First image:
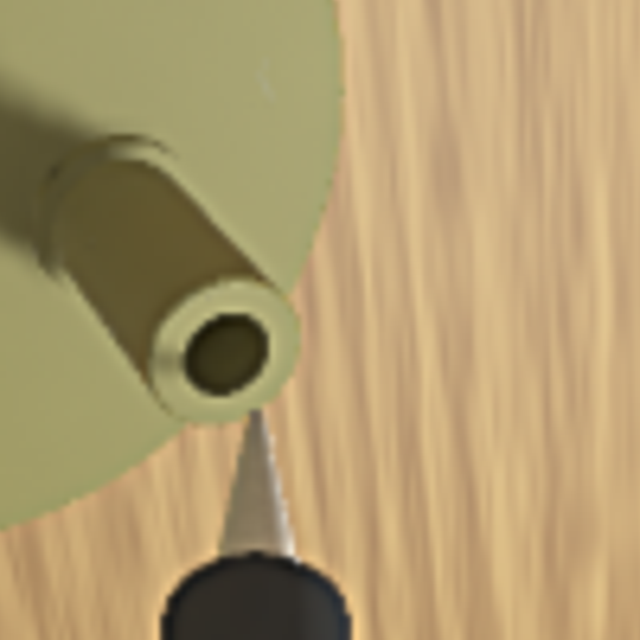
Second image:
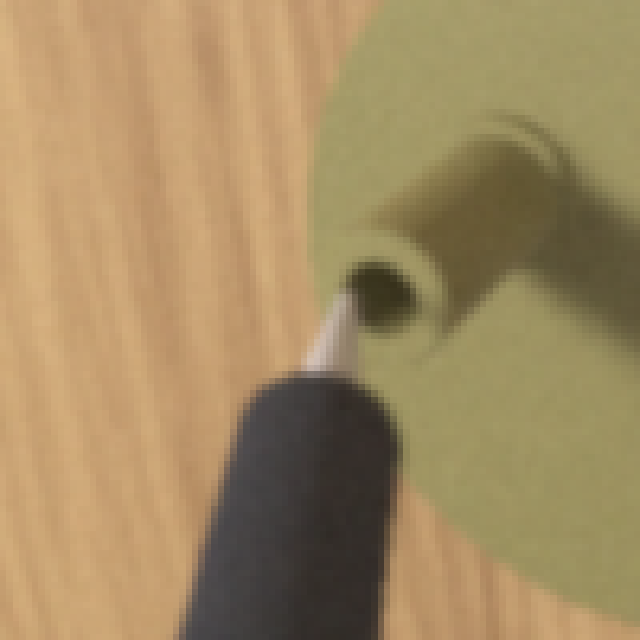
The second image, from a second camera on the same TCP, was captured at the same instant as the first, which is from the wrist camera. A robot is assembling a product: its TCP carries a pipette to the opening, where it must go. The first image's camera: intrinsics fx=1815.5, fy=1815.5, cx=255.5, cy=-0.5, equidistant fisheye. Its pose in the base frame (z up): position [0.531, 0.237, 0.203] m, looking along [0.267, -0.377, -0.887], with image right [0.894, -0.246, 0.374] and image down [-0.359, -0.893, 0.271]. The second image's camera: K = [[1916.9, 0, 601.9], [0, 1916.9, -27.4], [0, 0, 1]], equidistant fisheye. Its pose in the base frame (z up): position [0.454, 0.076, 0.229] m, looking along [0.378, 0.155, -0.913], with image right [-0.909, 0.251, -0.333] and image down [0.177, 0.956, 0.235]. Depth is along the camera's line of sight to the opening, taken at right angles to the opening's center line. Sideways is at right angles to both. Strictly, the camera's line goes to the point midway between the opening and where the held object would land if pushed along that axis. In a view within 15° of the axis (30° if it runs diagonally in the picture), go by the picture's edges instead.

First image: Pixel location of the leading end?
[255, 415]
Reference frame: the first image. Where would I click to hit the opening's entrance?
[226, 355]
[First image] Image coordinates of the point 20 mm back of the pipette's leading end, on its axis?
[255, 530]
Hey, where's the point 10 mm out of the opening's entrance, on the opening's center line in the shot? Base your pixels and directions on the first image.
[263, 400]
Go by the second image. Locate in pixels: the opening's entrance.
[380, 299]
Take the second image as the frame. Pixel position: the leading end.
[347, 299]
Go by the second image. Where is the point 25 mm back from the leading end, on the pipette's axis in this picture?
[327, 401]
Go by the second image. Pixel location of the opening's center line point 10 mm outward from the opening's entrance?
[340, 334]
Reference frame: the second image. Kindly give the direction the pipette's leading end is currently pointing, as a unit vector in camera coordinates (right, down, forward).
[-0.04, -0.24, 0.97]
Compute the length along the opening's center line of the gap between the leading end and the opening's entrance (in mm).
8
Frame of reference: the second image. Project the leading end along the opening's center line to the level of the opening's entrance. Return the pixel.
[377, 273]
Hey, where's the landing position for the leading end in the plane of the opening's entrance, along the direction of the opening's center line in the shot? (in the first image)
[228, 381]
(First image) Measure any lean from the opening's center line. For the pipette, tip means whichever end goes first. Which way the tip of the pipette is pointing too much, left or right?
It points too much to the right.
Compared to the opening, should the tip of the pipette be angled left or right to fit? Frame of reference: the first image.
Left.
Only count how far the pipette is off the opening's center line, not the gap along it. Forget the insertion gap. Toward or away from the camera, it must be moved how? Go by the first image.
Toward the camera
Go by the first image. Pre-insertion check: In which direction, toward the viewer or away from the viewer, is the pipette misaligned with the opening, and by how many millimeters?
Away from the viewer, 3 mm
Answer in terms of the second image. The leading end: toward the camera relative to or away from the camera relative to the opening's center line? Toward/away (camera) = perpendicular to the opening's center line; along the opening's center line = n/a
Toward
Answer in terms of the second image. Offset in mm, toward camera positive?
2 mm
